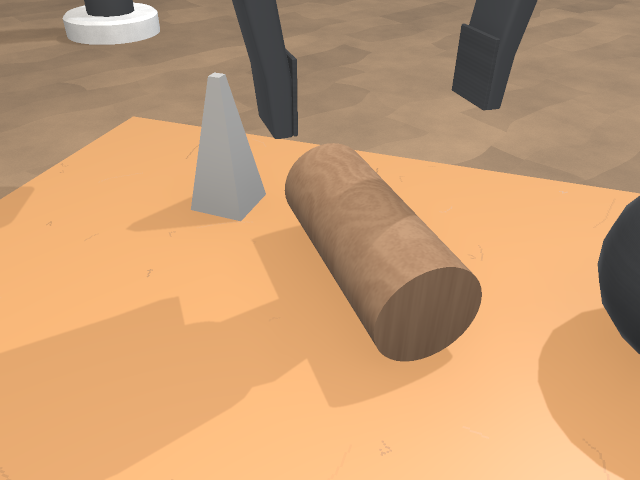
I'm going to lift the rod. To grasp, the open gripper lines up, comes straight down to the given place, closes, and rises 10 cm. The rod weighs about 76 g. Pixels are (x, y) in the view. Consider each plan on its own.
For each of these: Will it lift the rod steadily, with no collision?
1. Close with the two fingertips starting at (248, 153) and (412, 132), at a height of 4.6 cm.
No.
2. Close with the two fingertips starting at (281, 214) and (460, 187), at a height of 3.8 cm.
No.
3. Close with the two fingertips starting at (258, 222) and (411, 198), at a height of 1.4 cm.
Yes.
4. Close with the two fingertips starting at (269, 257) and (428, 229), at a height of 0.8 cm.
Yes.
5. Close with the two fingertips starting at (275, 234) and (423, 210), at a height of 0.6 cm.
Yes.
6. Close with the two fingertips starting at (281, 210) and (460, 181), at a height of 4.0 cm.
No.
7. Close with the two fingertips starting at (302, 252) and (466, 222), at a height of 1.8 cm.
Yes.
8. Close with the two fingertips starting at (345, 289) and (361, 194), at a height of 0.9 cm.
No.
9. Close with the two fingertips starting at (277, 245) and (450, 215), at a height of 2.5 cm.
Yes.
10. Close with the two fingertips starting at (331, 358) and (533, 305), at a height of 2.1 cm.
Yes.
